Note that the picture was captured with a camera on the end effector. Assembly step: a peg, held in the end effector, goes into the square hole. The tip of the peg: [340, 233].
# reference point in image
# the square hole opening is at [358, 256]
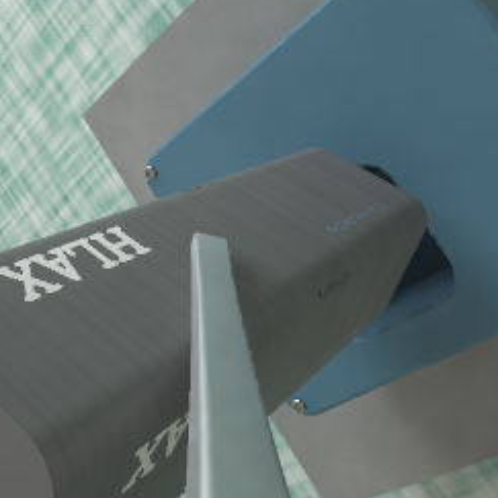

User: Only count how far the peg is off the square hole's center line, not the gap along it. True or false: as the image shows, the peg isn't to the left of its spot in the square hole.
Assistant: False

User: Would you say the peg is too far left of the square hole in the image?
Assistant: Yes

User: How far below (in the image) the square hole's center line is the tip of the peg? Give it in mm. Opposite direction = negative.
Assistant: -10.2

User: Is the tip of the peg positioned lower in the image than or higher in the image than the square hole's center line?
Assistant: Higher

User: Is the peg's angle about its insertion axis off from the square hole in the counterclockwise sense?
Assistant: Yes.

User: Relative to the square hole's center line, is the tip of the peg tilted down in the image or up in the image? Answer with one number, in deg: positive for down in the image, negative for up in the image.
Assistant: 0

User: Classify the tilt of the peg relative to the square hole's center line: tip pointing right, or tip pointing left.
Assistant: Right

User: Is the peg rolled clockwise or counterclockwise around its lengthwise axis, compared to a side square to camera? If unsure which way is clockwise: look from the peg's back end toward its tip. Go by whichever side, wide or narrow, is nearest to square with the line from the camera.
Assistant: Counterclockwise

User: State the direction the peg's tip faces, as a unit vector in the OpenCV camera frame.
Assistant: [0.60, -0.17, 0.78]

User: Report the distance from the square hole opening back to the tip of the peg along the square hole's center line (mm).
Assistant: 12.4 mm

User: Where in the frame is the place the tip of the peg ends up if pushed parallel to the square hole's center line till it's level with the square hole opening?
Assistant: [356, 222]

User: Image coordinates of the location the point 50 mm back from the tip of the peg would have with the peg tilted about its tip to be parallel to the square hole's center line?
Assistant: [254, 293]

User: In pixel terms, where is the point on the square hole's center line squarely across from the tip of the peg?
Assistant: [342, 269]

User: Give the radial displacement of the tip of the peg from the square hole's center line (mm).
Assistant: 10.3 mm
